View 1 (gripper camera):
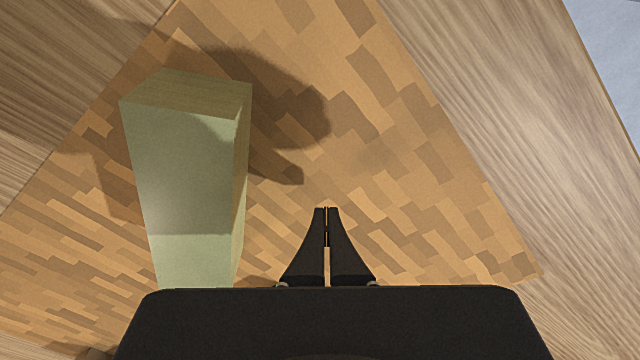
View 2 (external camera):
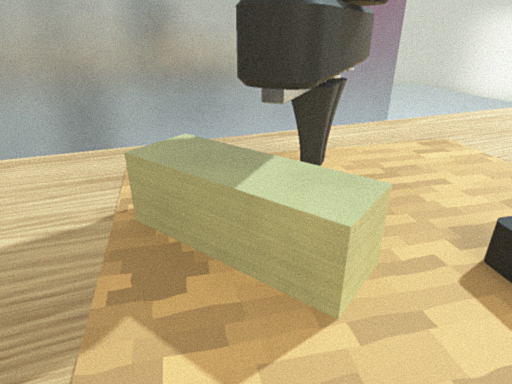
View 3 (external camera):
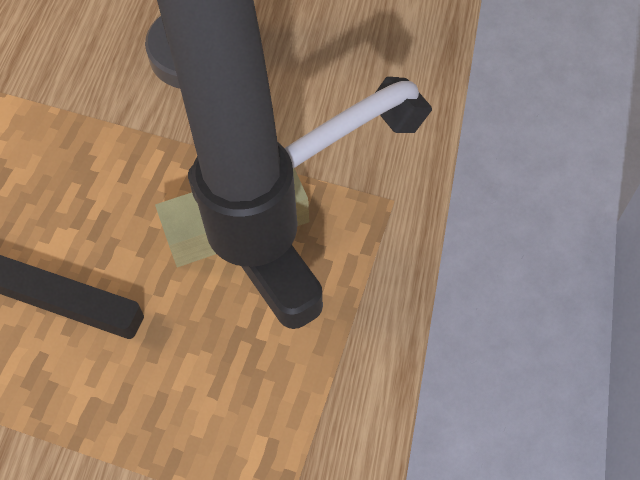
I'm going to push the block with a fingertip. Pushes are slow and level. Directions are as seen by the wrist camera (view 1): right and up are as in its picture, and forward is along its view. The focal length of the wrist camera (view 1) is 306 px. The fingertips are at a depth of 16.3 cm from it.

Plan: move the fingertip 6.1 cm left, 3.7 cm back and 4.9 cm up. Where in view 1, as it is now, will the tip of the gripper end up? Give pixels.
[180, 104]

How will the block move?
It slides, and turns counterclockwise by about 25° (seen from above).

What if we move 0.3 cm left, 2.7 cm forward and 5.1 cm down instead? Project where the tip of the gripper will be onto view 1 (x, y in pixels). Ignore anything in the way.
[320, 291]

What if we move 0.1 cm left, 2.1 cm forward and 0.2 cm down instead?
[324, 213]

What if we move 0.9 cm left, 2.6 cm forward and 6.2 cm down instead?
[311, 309]

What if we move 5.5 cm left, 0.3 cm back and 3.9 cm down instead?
[220, 290]
